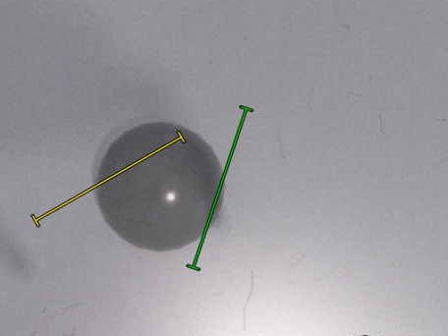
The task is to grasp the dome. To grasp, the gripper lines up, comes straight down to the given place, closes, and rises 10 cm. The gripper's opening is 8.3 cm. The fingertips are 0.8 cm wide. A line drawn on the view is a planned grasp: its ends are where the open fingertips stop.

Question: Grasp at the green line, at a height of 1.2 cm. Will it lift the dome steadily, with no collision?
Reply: No
